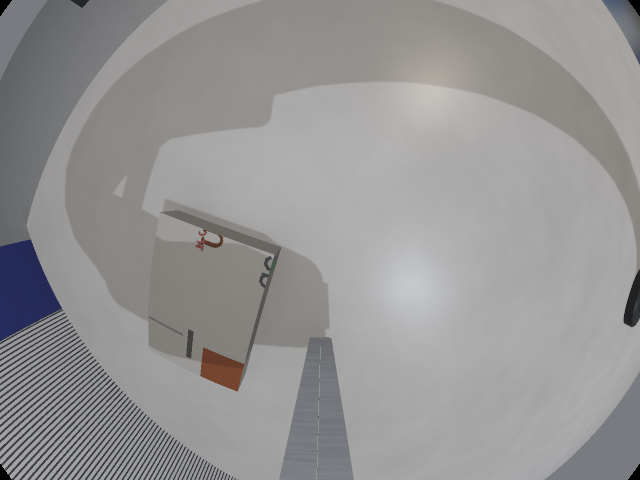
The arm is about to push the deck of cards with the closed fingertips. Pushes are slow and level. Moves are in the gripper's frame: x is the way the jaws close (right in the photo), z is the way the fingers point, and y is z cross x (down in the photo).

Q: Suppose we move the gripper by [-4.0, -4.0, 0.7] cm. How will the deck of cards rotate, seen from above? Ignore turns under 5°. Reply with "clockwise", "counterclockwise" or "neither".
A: counterclockwise

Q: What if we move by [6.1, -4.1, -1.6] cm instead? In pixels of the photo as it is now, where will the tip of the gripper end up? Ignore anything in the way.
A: [455, 296]

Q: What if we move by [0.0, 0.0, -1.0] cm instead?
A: [320, 357]

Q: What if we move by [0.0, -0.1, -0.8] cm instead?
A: [320, 353]
